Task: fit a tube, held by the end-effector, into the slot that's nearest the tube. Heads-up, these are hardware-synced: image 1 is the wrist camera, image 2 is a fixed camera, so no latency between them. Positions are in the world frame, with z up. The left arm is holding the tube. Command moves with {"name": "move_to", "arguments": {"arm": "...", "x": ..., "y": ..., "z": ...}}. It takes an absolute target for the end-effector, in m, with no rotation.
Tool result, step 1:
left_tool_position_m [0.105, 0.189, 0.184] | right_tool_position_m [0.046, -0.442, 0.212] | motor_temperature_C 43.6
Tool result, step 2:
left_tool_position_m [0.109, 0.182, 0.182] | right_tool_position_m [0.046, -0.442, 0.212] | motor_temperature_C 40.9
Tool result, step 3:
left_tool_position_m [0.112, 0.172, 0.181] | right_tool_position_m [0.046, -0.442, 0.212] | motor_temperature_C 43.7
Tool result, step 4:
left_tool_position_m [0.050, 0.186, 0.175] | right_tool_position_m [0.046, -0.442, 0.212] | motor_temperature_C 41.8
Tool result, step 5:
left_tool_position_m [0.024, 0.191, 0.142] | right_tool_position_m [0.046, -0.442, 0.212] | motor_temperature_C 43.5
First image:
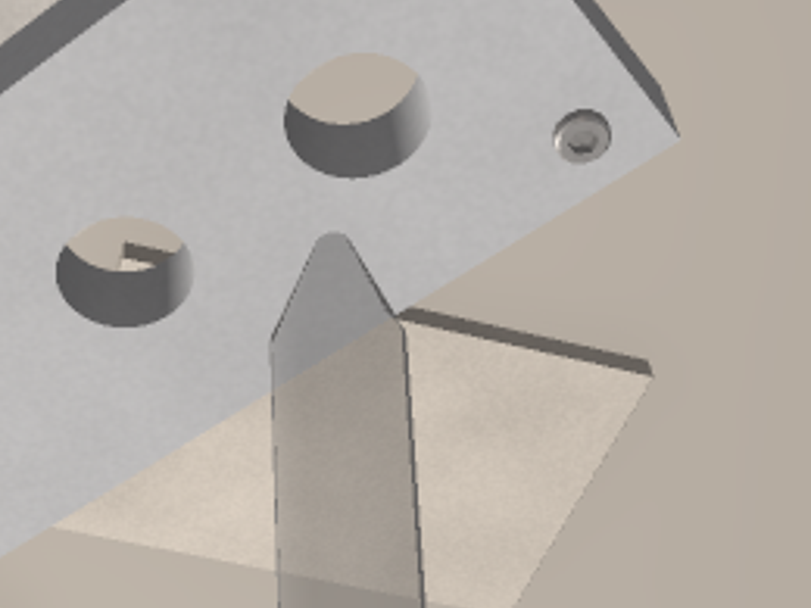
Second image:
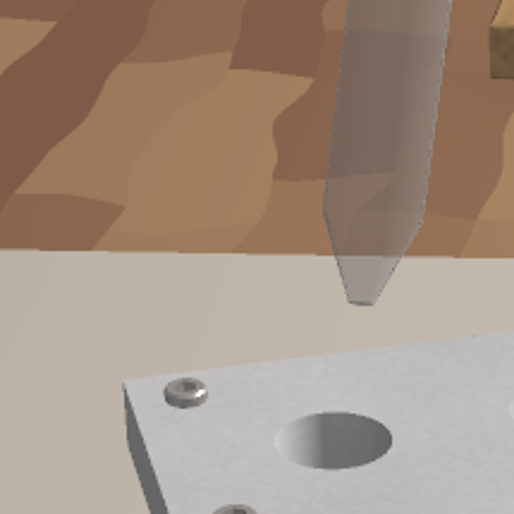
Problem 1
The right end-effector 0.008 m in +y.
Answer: {"name": "move_to", "arguments": {"arm": "right", "x": 0.046, "y": -0.434, "z": 0.212}}

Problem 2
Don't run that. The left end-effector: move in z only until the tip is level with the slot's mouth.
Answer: {"name": "move_to", "arguments": {"arm": "left", "x": 0.024, "y": 0.191, "z": 0.127}}

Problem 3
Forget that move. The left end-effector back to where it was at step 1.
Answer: {"name": "move_to", "arguments": {"arm": "left", "x": 0.105, "y": 0.189, "z": 0.184}}

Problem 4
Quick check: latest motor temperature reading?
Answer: 43.5 C
